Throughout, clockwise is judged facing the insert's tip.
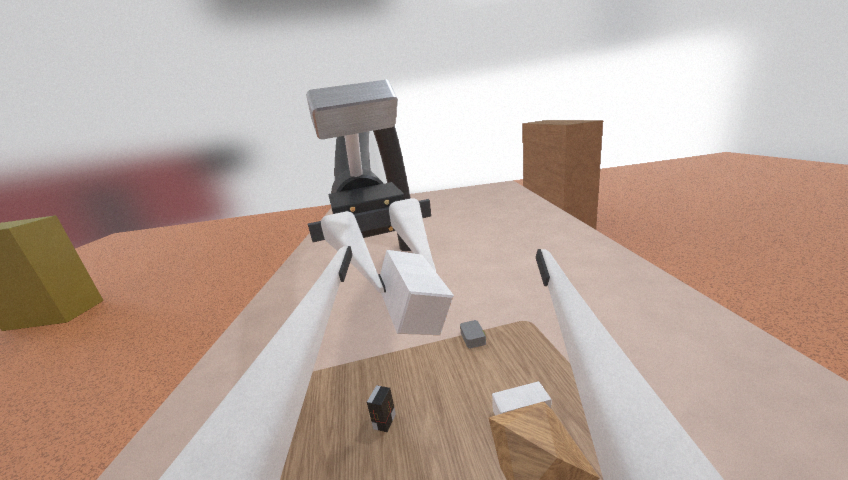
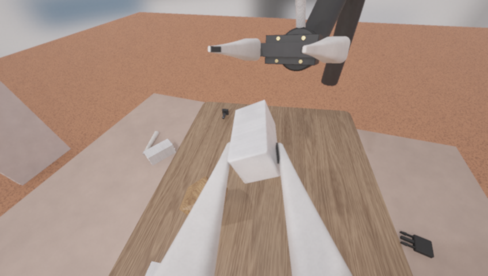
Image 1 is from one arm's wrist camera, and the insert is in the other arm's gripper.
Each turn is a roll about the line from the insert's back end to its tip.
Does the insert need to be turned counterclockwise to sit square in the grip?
yes
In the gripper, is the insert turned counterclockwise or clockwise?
clockwise
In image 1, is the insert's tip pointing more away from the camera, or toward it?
toward
